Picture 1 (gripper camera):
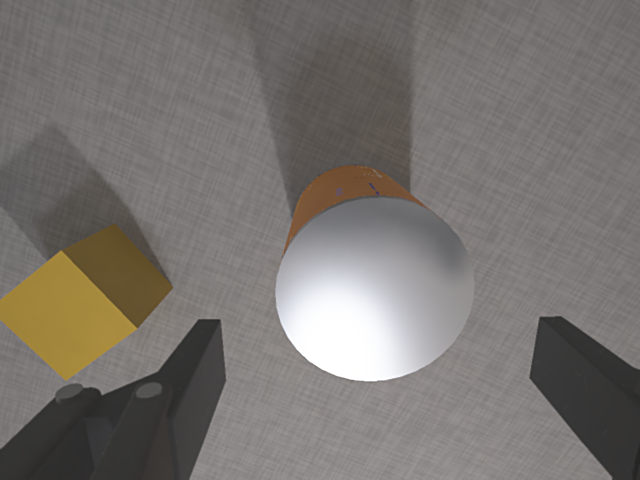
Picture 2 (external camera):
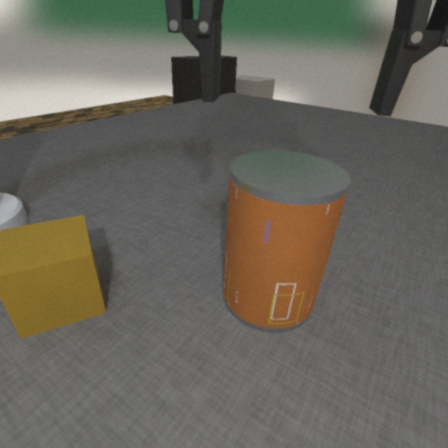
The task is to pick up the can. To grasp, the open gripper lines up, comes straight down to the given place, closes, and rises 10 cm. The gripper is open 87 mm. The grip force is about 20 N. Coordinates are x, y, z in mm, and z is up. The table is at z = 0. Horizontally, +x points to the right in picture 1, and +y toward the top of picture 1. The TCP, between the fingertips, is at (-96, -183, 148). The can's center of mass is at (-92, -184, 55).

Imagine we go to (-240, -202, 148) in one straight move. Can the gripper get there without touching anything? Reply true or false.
true
